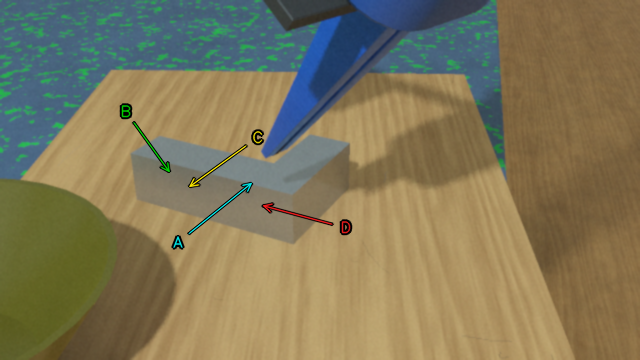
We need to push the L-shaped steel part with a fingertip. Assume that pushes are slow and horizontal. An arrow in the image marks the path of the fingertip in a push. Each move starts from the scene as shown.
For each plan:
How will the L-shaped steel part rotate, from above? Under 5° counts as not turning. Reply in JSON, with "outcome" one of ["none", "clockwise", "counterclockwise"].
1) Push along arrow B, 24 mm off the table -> {"outcome": "counterclockwise"}
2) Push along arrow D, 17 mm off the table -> {"outcome": "clockwise"}
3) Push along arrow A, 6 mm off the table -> {"outcome": "clockwise"}
